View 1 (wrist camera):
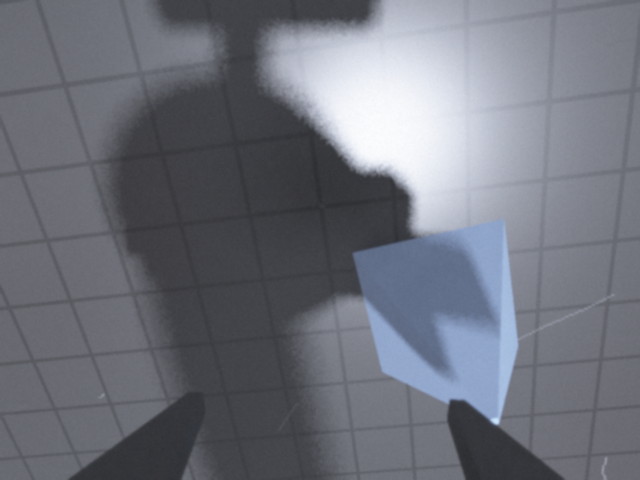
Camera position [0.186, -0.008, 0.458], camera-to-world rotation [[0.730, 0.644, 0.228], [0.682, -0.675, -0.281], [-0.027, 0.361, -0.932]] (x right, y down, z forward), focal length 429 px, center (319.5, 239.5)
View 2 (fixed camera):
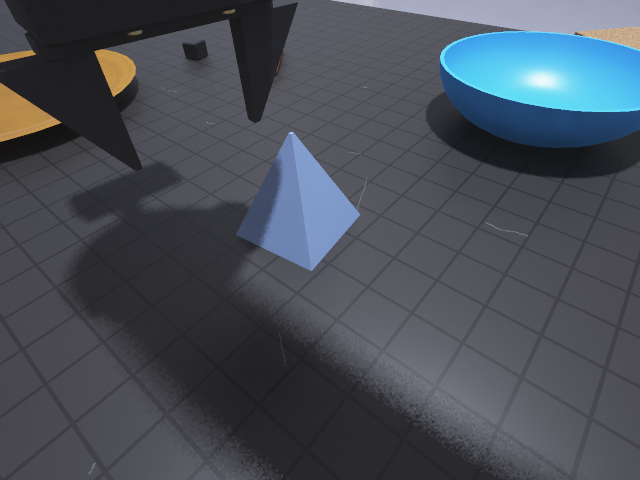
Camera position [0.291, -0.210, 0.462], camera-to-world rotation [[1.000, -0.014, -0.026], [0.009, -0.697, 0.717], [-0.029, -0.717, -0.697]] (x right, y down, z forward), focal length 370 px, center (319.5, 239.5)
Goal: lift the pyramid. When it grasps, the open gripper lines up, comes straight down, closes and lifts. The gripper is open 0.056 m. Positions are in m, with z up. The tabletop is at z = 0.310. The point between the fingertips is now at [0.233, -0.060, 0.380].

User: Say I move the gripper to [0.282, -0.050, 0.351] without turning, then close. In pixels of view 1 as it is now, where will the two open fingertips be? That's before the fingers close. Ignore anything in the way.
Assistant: [370, 404] and [551, 410]

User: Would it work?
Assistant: No

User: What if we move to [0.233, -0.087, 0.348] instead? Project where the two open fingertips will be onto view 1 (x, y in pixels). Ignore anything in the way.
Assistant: [181, 378] and [357, 383]

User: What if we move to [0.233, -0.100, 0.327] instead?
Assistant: [178, 361] and [329, 365]

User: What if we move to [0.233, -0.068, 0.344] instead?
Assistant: [218, 334] and [398, 338]

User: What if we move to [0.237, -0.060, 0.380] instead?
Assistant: [216, 410] and [458, 417]

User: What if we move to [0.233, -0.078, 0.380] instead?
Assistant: [159, 443] and [390, 450]
